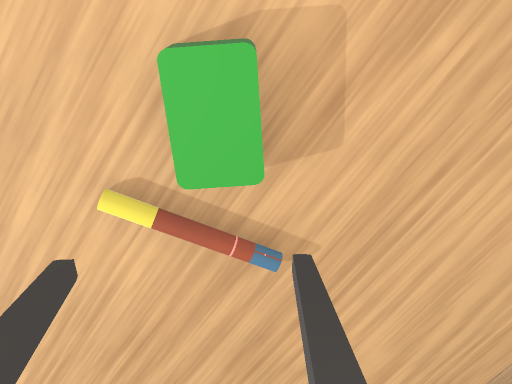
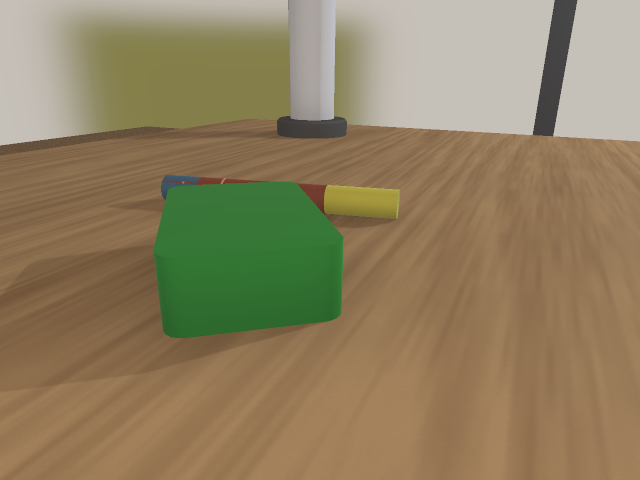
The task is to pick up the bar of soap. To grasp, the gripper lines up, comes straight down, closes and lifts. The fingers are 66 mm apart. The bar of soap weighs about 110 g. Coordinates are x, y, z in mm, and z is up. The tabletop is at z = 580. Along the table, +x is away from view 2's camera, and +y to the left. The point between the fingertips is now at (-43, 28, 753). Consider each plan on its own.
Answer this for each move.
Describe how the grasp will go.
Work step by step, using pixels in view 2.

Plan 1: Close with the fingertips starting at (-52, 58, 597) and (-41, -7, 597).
Open fingertips: (153, 236) and (326, 228)
Their height above the table: 17 mm
Way in: clear.
The fingers overlap it by 9 mm from their tips.
Width at the pads: 58 mm
Once gripped, the pads press on it about 5° from head-on.
Weight: about 110 g
Center of mass: (243, 241), 1 mm horizontally from the middle of where it's gripped
The pads can hold that.
Answer: It's held firmly, and lifts cleanly.

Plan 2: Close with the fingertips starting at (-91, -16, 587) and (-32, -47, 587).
Open fingertips: (357, 311) and (417, 245)
Their height above the table: 7 mm
Way in: clear.
Between the pads: nothing. They close 5 mm to the side of it.
Answer: The fingers miss it, and close on air.

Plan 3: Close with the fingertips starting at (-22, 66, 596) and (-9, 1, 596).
Open fingertips: (158, 216) and (306, 210)
Their height above the table: 16 mm
Way in: clear.
The fingers overlap it by 11 mm from their tips.
Width at the pads: 58 mm
Once gripped, the pads press on it head-on.
Weight: about 110 g
Center of mass: (243, 241), 32 mm horizontally from the middle of where it's gripped
The pads can hold that.
Answer: It's held firmly, and lifts cleanly.

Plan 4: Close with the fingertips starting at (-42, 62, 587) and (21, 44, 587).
Open fingertips: (155, 252) and (227, 209)
Their height above the table: 7 mm
Way in: clear.
The fingers overlap it by 20 mm from their tips.
They meet a corner or a slope.
That's too steep for friction to hold.
Answer: It slips out as the fingers close.

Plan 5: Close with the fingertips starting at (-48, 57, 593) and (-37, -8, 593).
Open fingertips: (160, 243) and (328, 235)
Their height above the table: 13 mm
Way in: clear.
The fingers overlap it by 13 mm from their tips.
Width at the pads: 58 mm
Once gripped, the pads press on it head-on.
Weight: about 110 g
Center of mass: (243, 241), 4 mm horizontally from the middle of where it's gripped
The pads can hold that.
Answer: It's held firmly, and lifts cleanly.

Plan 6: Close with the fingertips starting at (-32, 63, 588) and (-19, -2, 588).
Open fingertips: (160, 241) and (313, 233)
Their height above the table: 8 mm
Way in: clear.
The fingers overlap it by 19 mm from their tips.
Width at the pads: 58 mm
Once gripped, the pads press on it head-on.
Weight: about 110 g
Center of mass: (243, 241), 21 mm horizontally from the middle of where it's gripped
The pads can hold that.
Answer: It's held firmly, and lifts cleanly.
